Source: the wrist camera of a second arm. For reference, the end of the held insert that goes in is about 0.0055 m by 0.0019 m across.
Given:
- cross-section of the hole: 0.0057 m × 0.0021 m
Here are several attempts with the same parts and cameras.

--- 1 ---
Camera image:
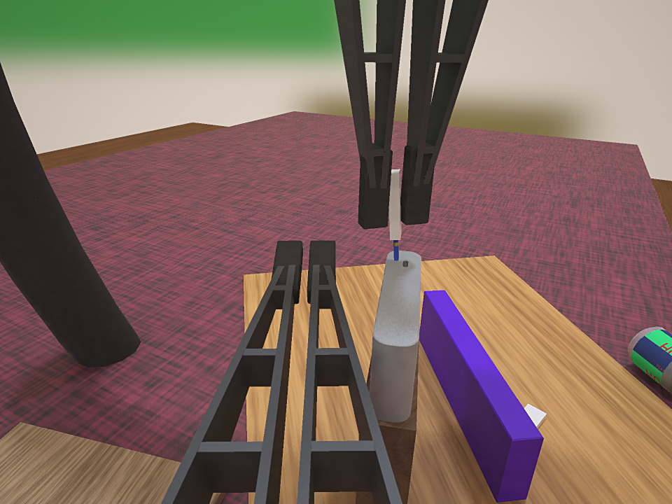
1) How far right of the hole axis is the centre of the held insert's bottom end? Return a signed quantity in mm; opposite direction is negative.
-4
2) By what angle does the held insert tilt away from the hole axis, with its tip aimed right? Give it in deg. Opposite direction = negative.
6
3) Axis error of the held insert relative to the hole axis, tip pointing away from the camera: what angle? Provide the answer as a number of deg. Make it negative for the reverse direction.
-8
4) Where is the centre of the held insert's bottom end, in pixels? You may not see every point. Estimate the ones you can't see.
x=396, y=258
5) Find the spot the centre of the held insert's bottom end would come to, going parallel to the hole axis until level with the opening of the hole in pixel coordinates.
x=396, y=262
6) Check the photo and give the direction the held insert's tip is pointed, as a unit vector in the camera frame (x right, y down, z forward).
[0.06, 0.95, 0.29]

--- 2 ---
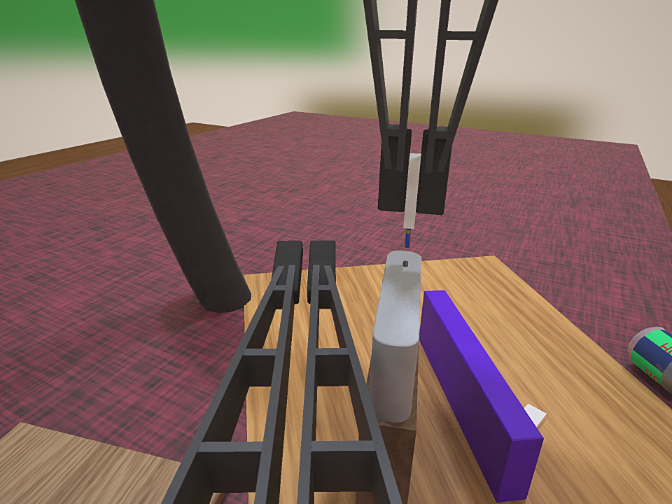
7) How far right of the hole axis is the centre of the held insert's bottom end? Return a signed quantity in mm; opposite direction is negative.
0
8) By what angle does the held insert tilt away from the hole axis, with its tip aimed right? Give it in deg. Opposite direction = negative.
0
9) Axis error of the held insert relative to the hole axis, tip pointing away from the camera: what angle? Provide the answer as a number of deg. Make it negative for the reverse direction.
0
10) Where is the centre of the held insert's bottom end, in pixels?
x=407, y=245
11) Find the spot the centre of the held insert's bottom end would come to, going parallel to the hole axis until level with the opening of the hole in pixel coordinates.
x=405, y=263
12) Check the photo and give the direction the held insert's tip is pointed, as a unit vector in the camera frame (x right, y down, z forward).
[-0.01, 0.90, 0.43]

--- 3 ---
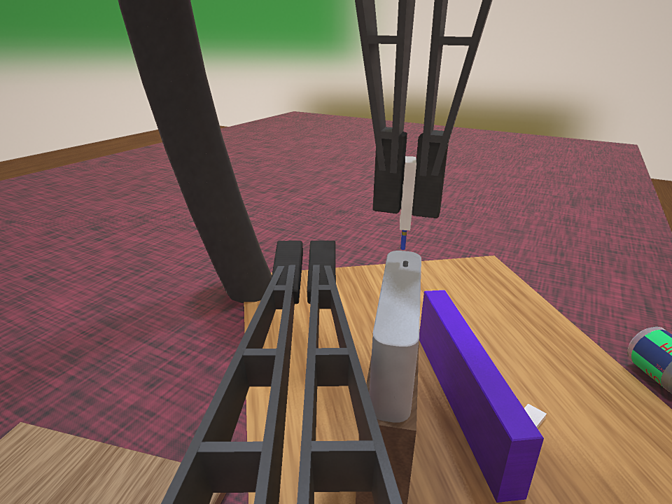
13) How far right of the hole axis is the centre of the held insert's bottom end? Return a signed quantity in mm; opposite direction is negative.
-2
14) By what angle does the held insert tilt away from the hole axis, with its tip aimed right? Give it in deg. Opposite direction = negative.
0
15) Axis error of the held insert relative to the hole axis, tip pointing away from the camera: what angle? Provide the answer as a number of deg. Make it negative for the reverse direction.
-2
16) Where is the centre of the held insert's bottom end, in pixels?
x=402, y=247
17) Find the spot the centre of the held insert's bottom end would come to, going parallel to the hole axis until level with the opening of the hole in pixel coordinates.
x=401, y=262
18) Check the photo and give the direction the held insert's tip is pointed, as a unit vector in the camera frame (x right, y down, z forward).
[-0.02, 0.92, 0.40]

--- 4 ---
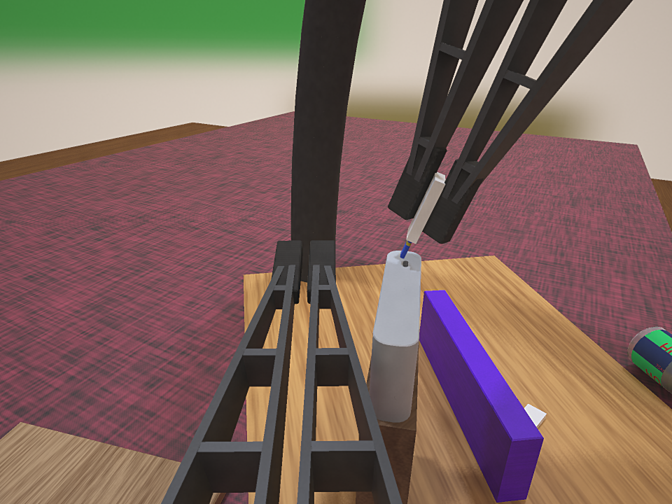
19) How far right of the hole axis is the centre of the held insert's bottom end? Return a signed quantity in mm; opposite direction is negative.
-2
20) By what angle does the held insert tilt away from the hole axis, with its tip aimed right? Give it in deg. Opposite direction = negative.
-19
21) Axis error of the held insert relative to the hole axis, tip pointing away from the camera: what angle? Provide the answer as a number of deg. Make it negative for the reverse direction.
2
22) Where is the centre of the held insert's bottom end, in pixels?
x=402, y=255
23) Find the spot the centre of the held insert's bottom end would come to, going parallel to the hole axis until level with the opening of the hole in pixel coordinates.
x=401, y=262
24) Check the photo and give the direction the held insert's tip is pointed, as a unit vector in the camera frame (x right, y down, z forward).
[-0.33, 0.82, 0.48]

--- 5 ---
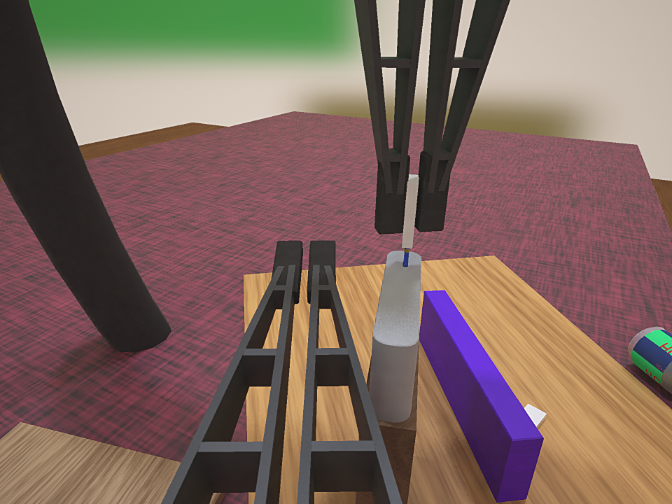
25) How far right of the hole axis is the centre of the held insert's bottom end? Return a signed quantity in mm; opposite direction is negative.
0
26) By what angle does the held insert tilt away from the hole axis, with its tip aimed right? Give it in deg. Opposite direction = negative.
0
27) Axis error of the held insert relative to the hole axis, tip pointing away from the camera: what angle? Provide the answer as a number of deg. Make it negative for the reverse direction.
0
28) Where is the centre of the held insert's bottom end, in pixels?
x=405, y=263
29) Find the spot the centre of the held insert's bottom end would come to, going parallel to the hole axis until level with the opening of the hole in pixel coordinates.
x=405, y=263
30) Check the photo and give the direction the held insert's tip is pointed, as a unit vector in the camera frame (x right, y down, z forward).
[-0.01, 0.90, 0.43]

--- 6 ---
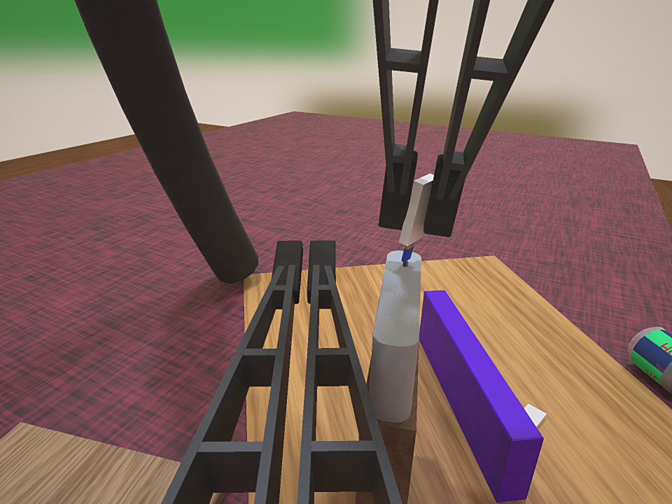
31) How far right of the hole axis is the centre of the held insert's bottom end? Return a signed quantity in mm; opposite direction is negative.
0
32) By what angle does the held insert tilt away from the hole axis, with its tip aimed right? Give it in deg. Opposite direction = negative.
-8
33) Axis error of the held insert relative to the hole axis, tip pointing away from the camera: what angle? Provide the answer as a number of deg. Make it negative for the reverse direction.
6
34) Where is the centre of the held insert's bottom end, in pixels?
x=405, y=259
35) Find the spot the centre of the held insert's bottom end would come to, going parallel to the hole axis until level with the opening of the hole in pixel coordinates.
x=405, y=263
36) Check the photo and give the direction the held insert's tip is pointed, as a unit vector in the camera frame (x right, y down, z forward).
[-0.13, 0.83, 0.54]

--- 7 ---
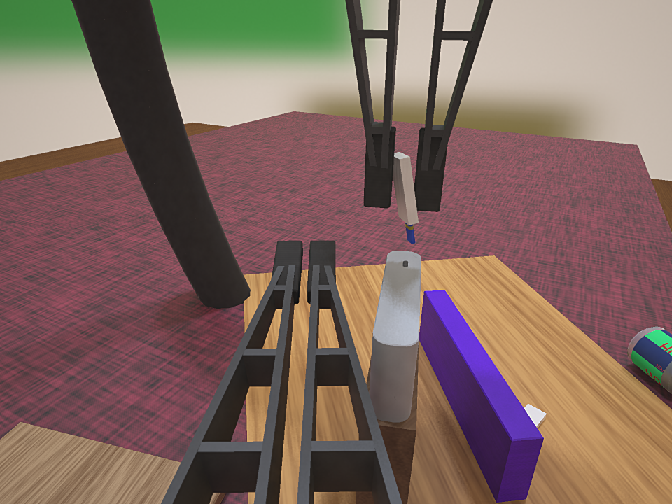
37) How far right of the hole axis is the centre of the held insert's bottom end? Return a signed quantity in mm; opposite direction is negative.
2
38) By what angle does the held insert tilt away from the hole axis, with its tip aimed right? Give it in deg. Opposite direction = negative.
12
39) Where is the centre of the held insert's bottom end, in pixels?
x=411, y=241
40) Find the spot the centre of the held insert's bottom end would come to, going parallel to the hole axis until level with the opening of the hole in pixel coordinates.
x=409, y=260
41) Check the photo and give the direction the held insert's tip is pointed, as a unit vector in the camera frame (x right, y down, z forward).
[0.19, 0.90, 0.40]

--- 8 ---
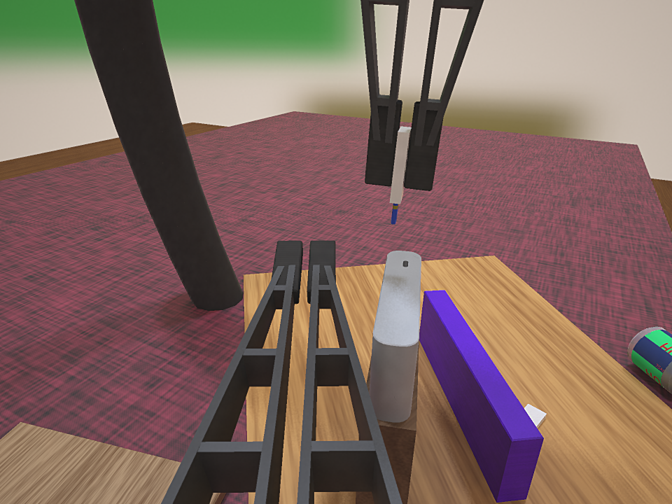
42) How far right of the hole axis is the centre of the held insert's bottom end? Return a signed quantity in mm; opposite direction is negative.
-6
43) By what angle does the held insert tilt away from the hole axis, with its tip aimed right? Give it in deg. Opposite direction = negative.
-3
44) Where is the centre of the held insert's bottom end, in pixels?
x=393, y=222
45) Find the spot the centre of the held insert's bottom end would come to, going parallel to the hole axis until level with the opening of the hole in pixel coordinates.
x=390, y=263
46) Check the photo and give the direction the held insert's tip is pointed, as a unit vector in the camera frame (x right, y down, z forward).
[-0.06, 0.90, 0.43]
